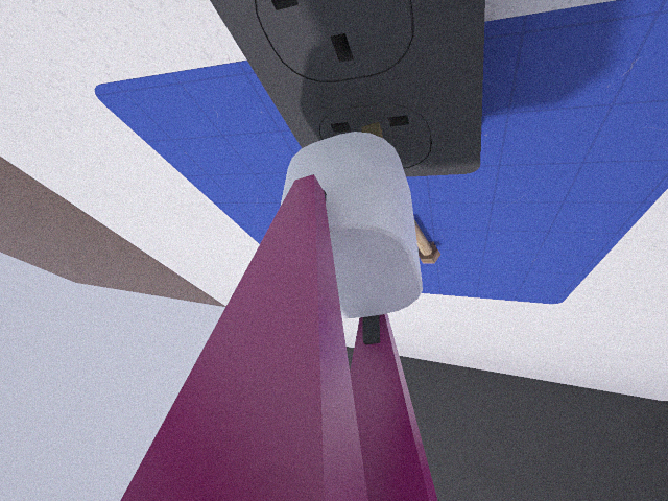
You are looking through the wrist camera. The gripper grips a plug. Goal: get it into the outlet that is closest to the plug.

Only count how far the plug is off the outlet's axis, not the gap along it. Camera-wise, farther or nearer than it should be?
Farther
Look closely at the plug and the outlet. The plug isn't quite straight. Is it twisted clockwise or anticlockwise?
anticlockwise
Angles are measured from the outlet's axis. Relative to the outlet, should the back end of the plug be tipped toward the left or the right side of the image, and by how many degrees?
Toward the left side, 6 degrees
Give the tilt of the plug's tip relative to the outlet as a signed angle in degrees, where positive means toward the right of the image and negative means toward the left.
-6°
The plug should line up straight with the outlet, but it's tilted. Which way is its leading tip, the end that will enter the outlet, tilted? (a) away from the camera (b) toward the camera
a
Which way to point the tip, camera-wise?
Toward the camera.
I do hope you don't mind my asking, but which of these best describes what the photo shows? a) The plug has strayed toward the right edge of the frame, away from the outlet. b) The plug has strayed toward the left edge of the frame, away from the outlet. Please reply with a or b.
b
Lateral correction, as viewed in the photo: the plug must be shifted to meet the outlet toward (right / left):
Right
